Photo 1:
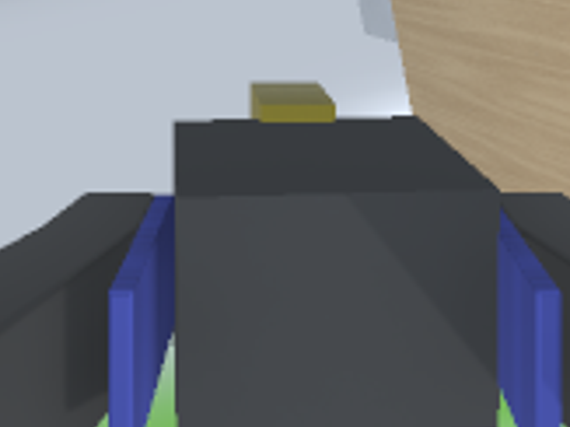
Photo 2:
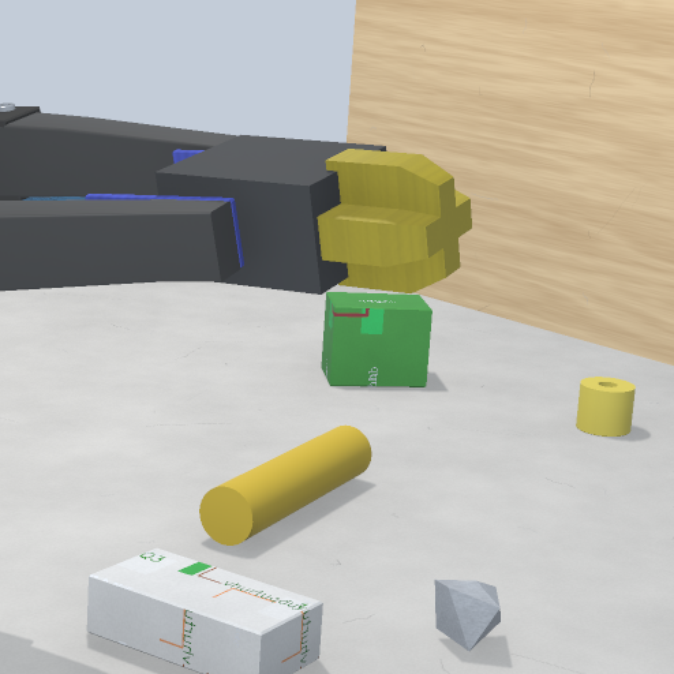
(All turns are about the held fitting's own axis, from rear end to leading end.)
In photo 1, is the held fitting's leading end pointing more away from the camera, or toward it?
away
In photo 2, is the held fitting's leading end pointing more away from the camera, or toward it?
toward
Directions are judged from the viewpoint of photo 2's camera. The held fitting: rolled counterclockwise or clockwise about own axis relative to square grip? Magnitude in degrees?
0°
